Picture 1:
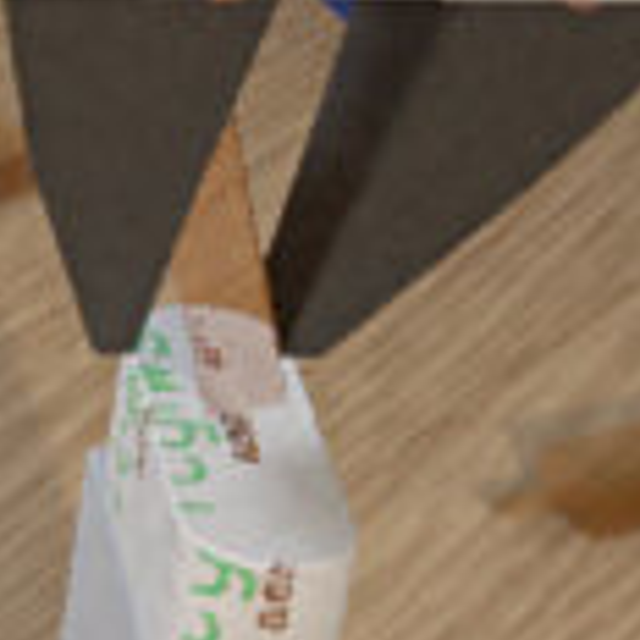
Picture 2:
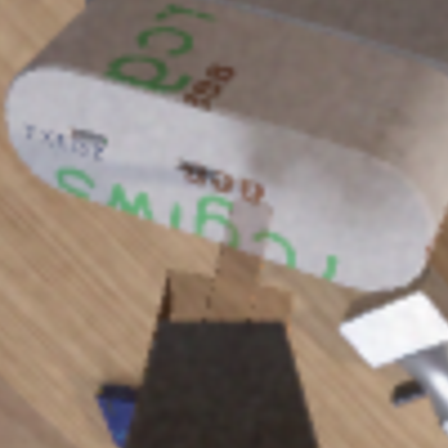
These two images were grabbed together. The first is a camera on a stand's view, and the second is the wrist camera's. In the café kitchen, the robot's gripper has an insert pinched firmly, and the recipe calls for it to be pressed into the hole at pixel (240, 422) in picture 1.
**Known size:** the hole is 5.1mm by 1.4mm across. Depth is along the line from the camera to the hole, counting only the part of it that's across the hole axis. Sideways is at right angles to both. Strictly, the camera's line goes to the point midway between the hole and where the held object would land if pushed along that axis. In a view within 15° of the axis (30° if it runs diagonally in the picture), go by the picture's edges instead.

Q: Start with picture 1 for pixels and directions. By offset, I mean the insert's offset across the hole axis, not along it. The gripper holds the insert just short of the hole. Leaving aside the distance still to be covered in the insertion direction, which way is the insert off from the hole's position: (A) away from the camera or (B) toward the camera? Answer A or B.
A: B

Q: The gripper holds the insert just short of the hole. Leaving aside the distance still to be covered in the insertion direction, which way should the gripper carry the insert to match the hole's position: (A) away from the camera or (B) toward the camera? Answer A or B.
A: A

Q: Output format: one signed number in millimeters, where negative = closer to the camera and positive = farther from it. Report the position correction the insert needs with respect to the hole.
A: 8

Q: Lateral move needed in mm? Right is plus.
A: -2 mm

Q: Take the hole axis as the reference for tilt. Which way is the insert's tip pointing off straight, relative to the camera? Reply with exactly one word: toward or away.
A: away

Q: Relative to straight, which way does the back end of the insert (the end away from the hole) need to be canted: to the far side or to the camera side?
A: Far side

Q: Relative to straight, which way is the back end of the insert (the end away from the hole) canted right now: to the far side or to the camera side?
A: Camera side

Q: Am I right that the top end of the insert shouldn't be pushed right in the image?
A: No

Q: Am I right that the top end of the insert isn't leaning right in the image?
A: Yes

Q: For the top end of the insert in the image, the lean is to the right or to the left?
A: left
